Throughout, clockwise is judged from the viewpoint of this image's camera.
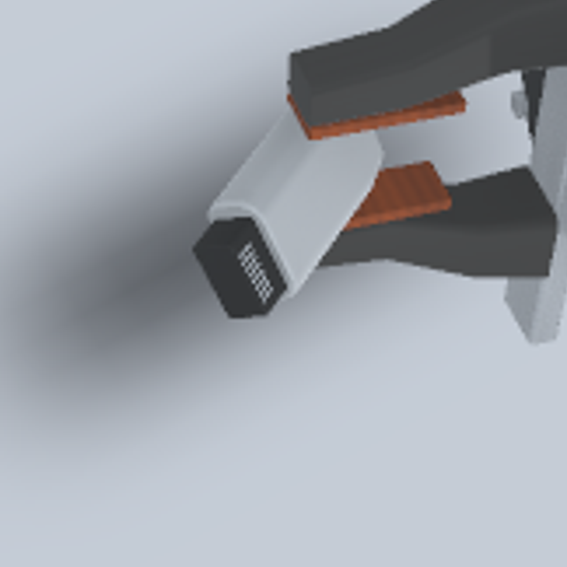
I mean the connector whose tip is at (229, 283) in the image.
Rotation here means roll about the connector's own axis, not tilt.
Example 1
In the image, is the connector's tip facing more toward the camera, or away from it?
toward
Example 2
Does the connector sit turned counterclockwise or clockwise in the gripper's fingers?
counterclockwise
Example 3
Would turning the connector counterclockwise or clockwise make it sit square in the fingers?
clockwise
